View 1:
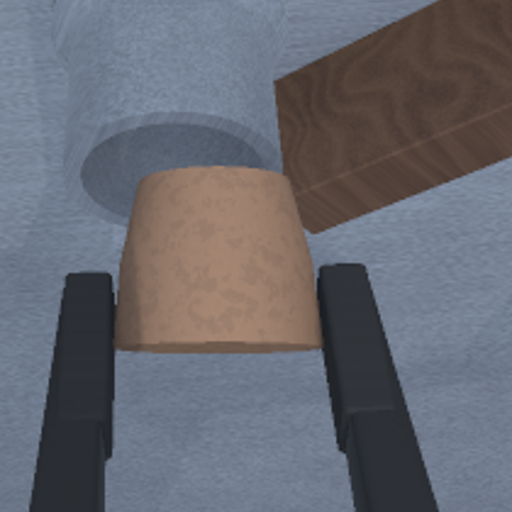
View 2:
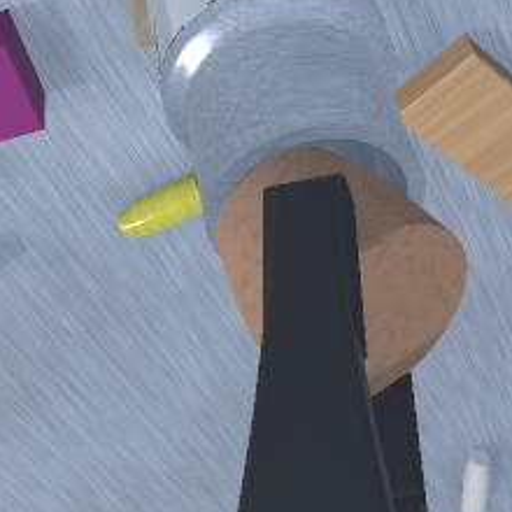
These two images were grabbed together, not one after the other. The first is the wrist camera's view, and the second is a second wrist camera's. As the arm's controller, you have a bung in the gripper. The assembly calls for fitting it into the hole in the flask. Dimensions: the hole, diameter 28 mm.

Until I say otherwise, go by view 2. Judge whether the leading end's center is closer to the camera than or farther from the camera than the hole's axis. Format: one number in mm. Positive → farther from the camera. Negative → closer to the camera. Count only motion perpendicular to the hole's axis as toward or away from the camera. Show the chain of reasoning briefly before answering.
View 2: leading end at (284, 211), hole at (317, 208)
View 1: leading end at (213, 183), hole at (172, 176)
Let g be the gap along the axis, d the offset away from view 2's camera, and s the offset to the right in view 2
s ≈ -4.7 mm
In view 2 it looks -0.8 mm out along the axis: 0.75 g + 0.66 d + 0.01 s = -0.8
In view 1 it looks 6.0 mm across the axis (right is positive): -1.0 d - 0.06 s = 6.0
Solving: g = 4.0 mm, d = -5.7 mm
Answer: -5.7

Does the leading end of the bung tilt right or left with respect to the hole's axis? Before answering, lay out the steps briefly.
Leading end at (284, 211)
20 mm back along its center line: (364, 304)
If it were straight, that would be at (313, 327)
The difference has a component of 54.7 px right
At about 7.82 px/mm, that's 54.7 / 7.82 = 7.0 mm
Its back end leans asin(7.0 / 20) = 20° that way, so its leading end points left
Answer: left

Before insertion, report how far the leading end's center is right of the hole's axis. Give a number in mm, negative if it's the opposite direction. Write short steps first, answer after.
Leading end at (284, 211), hole at (317, 208)
Gap along the axis ≈ 4.0 mm
Pushed straight in, it lands at (279, 191)
Its miss has a component of 32.1 px left
Scale that way ≈ 6.8 px/mm
Offset = 32.1 / 6.8 = 4.7 mm
Answer: -4.7
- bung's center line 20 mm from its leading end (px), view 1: (217, 326)
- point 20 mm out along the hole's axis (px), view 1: (175, 299)
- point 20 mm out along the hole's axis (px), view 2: (348, 318)
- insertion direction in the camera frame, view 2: [-0.18, -0.56, 0.81]
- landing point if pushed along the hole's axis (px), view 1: (212, 160)
